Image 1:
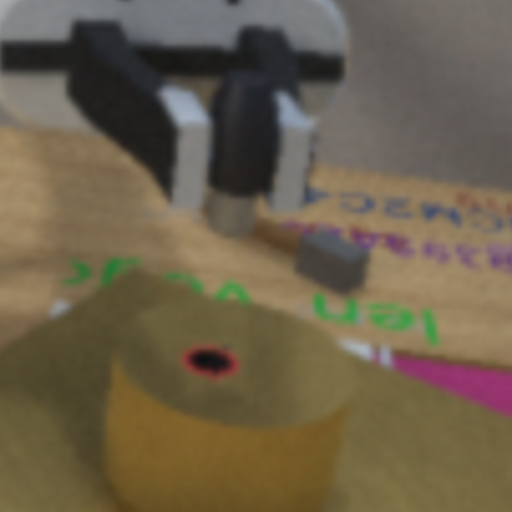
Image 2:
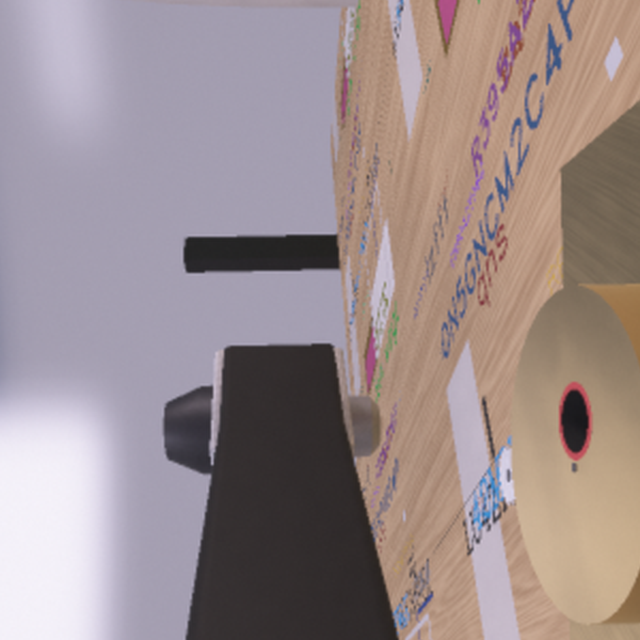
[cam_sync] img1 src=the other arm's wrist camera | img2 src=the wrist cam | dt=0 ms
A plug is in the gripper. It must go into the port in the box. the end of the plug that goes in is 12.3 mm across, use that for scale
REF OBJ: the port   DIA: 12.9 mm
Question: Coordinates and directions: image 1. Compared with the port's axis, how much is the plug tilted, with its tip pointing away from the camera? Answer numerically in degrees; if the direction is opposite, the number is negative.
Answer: 0
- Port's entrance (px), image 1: (210, 361)
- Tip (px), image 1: (229, 231)
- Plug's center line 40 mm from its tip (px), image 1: (247, 84)
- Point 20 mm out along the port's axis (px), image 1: (219, 297)
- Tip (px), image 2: (377, 425)
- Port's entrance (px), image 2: (574, 421)
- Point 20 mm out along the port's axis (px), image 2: (474, 423)
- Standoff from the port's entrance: 39.4 mm
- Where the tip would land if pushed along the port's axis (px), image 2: (574, 421)
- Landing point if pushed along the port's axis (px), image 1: (211, 361)
